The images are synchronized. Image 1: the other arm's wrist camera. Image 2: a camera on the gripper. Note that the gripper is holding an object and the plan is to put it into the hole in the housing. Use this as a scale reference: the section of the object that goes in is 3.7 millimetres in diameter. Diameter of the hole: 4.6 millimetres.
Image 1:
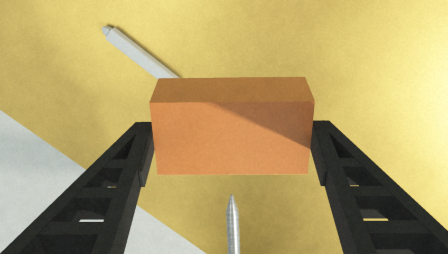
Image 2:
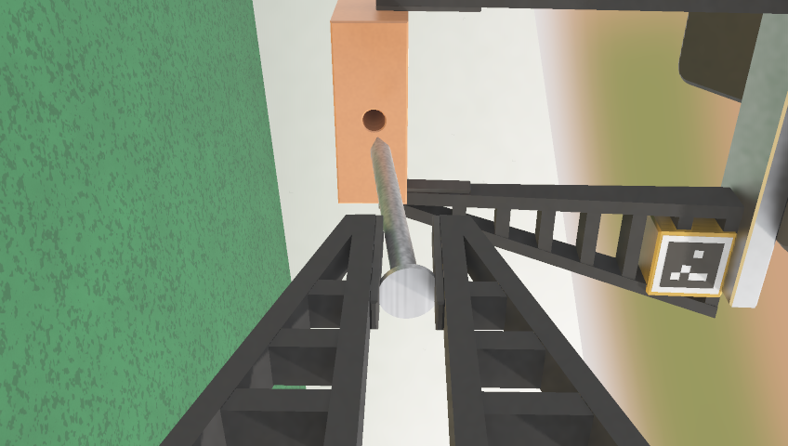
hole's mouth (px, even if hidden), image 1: (233, 160)
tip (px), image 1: (231, 194)
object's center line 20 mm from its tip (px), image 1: (234, 251)
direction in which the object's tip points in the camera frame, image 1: [-0.04, -0.92, -0.38]
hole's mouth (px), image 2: (373, 120)
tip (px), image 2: (377, 138)
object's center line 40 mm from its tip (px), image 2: (401, 257)
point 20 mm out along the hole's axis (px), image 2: (368, 163)
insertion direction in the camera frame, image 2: [0.02, -0.49, 0.87]
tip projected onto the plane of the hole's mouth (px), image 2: (379, 117)
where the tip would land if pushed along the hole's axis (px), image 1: (231, 163)
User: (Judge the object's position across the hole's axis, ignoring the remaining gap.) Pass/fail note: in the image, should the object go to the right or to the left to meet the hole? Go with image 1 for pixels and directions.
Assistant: To the right
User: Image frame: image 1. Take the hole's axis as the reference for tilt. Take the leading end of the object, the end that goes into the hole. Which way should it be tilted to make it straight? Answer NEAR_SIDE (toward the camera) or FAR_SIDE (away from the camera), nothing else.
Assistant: NEAR_SIDE
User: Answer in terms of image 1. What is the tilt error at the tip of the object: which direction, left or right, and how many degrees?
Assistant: Left, 2°
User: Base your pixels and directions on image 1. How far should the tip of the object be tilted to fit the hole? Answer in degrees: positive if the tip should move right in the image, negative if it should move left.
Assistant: +2°
